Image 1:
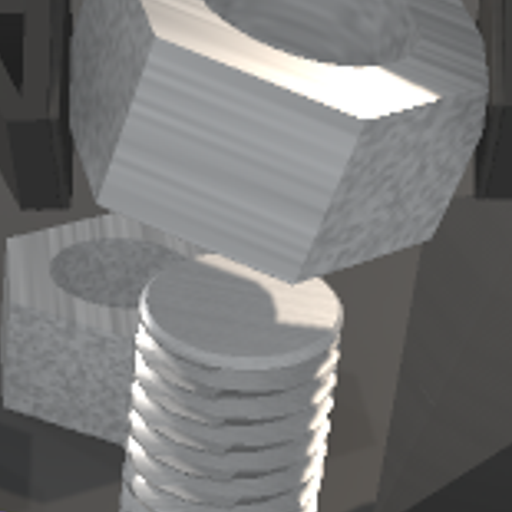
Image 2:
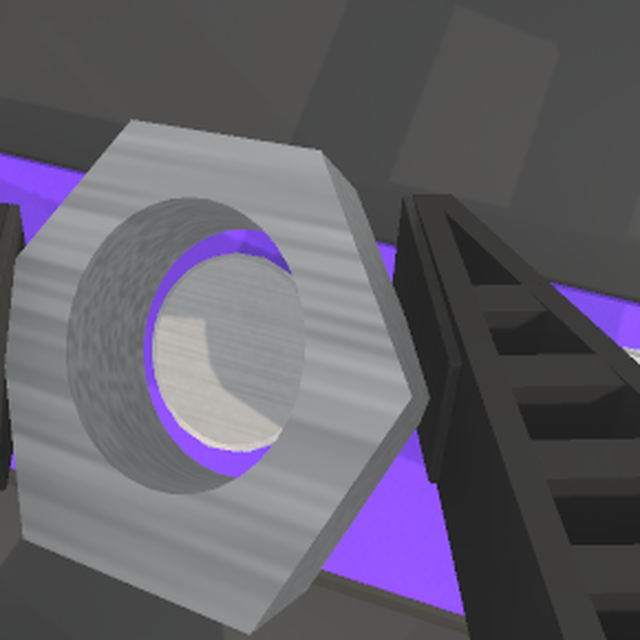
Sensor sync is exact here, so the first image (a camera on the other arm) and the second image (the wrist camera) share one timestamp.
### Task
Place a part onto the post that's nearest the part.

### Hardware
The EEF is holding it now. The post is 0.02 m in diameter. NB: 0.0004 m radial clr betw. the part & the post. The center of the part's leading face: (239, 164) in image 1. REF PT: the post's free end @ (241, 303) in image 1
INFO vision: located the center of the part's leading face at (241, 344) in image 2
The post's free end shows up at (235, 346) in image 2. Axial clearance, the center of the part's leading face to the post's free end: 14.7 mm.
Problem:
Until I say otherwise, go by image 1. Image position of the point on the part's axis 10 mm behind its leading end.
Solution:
(277, 70)
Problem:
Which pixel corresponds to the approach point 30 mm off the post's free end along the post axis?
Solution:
(276, 12)
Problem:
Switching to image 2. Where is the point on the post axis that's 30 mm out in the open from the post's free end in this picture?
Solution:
(210, 333)
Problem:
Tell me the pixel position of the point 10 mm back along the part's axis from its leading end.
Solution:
(208, 338)
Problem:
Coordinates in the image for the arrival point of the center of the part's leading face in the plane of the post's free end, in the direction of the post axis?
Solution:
(249, 349)
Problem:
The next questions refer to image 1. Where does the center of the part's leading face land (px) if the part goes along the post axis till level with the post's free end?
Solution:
(224, 300)
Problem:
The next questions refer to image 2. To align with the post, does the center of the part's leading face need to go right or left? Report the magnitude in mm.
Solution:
2 mm left
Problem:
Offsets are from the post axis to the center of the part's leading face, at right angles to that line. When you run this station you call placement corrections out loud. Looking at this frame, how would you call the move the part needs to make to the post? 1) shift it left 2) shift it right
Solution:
1
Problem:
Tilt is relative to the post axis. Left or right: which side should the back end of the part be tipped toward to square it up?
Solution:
Right
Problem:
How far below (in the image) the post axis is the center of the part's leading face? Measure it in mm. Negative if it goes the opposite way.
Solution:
0
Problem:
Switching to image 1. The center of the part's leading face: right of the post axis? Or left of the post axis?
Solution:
left
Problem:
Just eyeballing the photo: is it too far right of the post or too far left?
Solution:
It's too far left.
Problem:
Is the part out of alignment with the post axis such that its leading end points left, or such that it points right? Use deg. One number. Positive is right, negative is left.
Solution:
-14
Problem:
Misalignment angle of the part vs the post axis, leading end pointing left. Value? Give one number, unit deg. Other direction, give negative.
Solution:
+14
